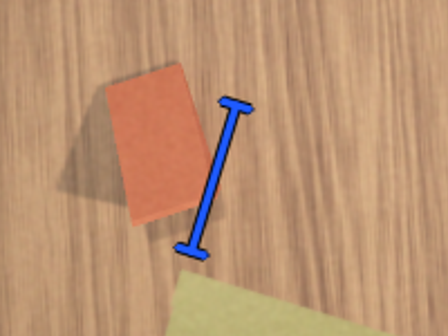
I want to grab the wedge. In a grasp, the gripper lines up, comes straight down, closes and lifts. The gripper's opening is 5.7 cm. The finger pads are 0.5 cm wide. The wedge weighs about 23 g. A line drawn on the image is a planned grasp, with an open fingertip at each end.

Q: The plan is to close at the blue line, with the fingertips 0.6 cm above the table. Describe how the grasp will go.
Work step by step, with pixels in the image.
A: Open fingertips: (191, 251) and (236, 105)
Way in: clear.
The fingers overlap it by 2.3 cm from their tips.
They meet a corner or a slope.
That's too steep for friction to hold.
Answer: It slips out as the fingers close.
